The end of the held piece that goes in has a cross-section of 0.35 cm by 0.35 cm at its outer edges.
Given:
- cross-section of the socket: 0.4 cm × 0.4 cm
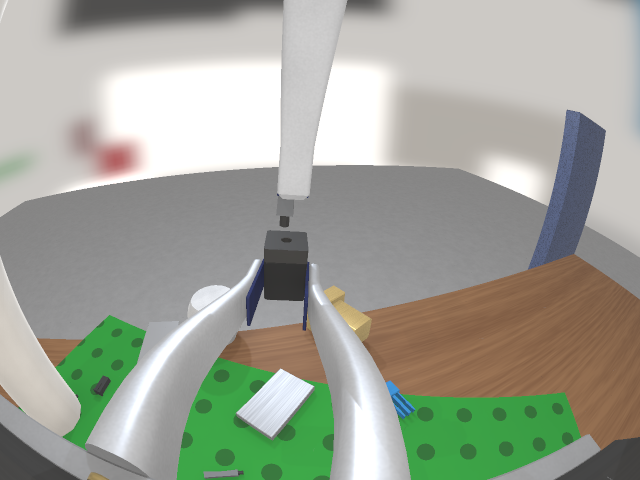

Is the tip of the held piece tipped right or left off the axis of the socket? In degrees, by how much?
1° left
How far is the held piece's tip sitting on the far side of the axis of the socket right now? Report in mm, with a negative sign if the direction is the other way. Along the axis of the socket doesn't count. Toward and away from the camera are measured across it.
-3.0
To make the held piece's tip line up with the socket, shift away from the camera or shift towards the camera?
Away
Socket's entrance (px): (286, 239)
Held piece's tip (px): (284, 225)
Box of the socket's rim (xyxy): [281, 237, 291, 242]
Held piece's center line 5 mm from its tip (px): (285, 212)
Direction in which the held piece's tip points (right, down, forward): [-0.11, 0.90, 0.43]
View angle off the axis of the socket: 63°
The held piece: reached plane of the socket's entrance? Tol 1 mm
No
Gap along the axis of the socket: 7.4 mm
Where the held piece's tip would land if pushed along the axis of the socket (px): (283, 243)
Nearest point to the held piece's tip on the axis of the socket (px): (287, 222)
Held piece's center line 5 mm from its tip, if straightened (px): (284, 213)
